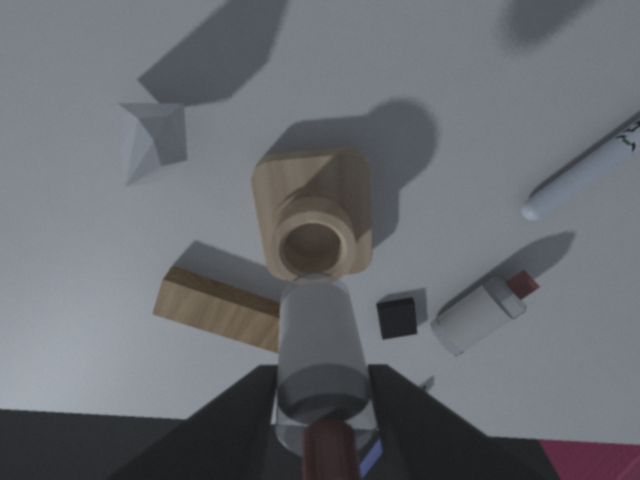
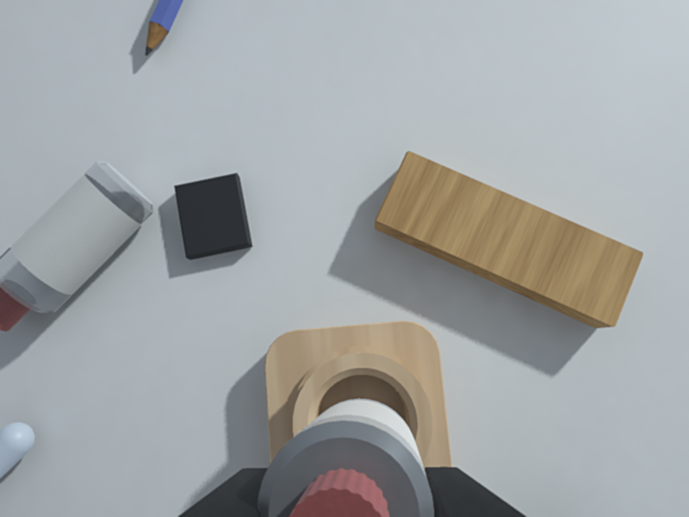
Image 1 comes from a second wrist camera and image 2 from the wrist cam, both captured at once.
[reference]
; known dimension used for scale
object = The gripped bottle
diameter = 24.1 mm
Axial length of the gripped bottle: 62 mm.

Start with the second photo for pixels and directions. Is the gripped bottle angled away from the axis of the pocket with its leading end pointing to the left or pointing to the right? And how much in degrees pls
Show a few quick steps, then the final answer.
Leading end at [360, 455]
30 mm back along its center line: [352, 484]
If it were straight, that would be at [362, 487]
The difference has a component of 9.6 px to the left
At about 6.04 px/mm, that's 9.6 / 6.04 = 1.6 mm
Its tail end leans asin(1.6 / 30) = 3° that way, so its leading end points to the right
=> right, 3°
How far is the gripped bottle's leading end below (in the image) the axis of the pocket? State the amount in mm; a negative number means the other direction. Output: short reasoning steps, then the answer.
Leading end at [360, 455], pocket at [362, 423]
Gap along the axis ≈ 35.9 mm
Pushed straight in, it lands at [359, 432]
Its miss has a component of 8.6 px toward the bottom of the picture
Scale that way ≈ 3.72 px/mm
Offset = 8.6 / 3.72 = 2.3 mm
=> 2.3
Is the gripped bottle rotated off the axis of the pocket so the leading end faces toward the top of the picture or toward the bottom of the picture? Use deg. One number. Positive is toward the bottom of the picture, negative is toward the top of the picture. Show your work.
Leading end at [360, 455]
30 mm back along its center line: [352, 484]
If it were straight, that would be at [362, 487]
The difference has a component of 2.8 px toward the top of the picture
At about 6.34 px/mm, that's 2.8 / 6.34 = 0.4 mm
Its tail end leans asin(0.4 / 30) = 1° that way, so its leading end points toward the bottom of the picture
=> 1
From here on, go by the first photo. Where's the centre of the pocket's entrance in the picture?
[313, 251]
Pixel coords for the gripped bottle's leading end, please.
[315, 297]
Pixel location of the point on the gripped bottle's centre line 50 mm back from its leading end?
[328, 436]
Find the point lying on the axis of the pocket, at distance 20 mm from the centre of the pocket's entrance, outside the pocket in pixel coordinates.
[313, 277]
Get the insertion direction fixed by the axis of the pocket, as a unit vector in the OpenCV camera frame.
[-0.02, -0.48, 0.88]
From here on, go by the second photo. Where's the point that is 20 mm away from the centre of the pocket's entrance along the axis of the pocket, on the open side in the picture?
[363, 433]
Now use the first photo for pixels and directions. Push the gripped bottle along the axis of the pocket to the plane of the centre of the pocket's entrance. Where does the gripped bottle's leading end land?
[314, 247]
